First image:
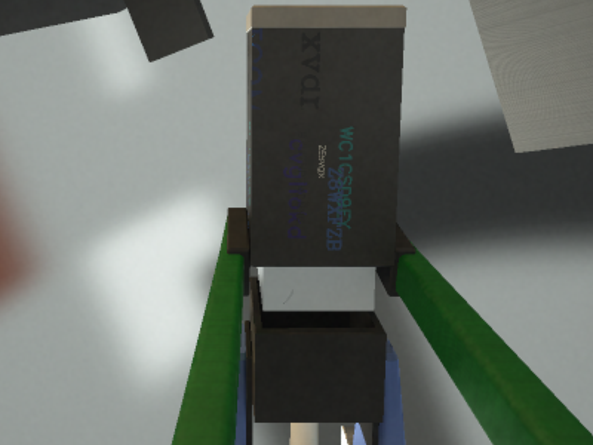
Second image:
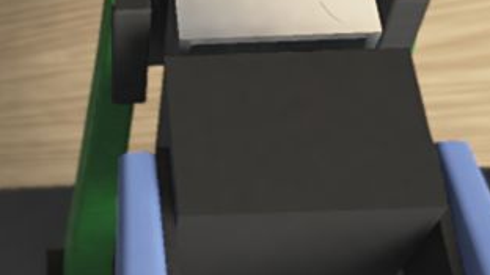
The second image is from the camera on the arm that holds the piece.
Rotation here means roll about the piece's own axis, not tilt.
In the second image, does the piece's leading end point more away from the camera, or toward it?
Away
